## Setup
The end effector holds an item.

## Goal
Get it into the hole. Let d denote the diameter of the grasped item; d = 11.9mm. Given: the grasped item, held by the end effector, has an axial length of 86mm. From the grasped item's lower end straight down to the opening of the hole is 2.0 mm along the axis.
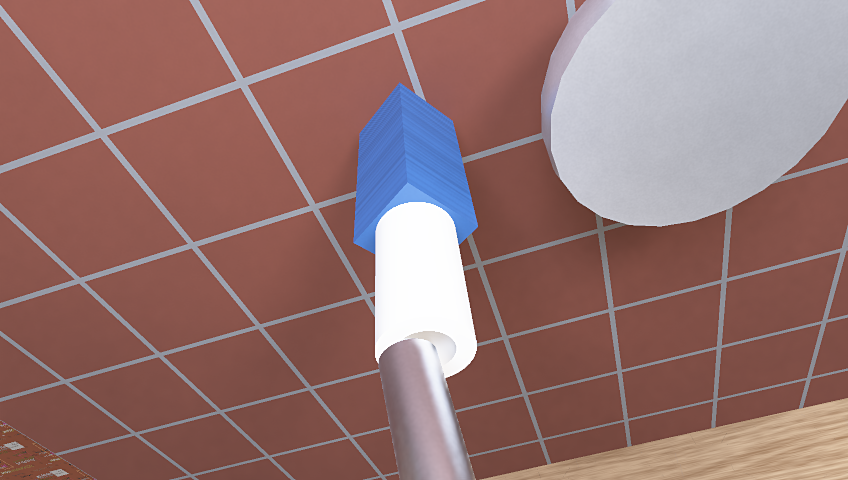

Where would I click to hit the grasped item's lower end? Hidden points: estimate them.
(406, 354)
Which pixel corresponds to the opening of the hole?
(426, 351)
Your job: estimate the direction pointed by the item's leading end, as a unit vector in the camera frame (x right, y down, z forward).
[-0.22, -0.61, 0.76]
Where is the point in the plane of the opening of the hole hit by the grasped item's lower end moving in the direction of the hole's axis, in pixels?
(406, 346)
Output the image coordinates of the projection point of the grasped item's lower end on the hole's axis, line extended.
(426, 358)
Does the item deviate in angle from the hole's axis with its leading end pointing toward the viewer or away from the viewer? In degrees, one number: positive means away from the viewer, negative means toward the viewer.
0
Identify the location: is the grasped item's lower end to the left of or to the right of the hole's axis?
Left
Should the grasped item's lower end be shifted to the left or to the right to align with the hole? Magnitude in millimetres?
Right, 3.9 mm
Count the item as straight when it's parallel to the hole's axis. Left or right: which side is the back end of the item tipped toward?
Right
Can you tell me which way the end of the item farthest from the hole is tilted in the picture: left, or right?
Right
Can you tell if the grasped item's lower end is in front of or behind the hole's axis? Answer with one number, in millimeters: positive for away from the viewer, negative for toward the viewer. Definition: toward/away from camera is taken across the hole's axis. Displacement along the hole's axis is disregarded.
-2.0
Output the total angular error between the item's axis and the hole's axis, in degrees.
9°
